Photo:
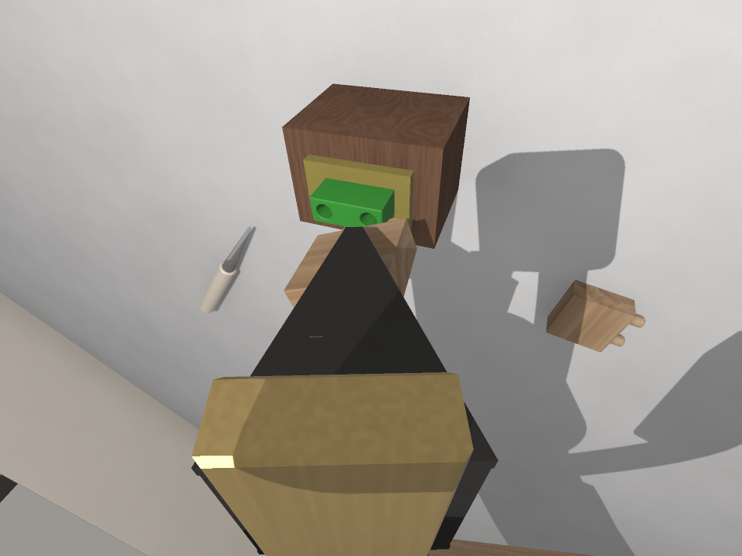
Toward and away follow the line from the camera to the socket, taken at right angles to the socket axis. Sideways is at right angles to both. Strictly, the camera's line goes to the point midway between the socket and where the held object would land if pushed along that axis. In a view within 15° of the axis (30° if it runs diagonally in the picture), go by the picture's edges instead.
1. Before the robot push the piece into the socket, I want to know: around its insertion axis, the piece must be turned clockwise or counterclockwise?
Clockwise

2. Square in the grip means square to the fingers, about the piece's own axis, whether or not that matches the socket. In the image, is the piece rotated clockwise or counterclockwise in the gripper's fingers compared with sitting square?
counterclockwise

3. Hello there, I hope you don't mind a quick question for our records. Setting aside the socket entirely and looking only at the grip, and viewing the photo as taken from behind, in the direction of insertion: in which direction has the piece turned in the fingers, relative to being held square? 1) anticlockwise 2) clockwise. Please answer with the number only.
1

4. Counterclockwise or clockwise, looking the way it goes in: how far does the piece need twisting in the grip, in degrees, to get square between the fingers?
clockwise, 22.2 degrees

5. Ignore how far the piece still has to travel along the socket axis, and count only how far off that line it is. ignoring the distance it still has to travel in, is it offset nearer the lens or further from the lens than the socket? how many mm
nearer the lens, 6 mm

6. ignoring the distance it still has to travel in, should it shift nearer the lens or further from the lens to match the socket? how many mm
further from the lens, 6 mm

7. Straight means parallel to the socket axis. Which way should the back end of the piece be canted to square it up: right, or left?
It should be canted left.

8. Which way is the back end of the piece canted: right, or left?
It's canted right.

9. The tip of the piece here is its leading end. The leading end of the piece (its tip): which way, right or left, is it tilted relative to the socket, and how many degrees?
Left, 3.7°

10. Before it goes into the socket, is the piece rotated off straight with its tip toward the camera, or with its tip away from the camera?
It's rotated with its tip away from the camera.

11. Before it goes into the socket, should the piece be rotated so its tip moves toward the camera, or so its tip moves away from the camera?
It should be rotated so its tip moves toward the camera.

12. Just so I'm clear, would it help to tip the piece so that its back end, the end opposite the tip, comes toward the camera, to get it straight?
No

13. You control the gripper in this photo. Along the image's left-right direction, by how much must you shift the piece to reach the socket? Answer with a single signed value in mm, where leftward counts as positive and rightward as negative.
+10 mm
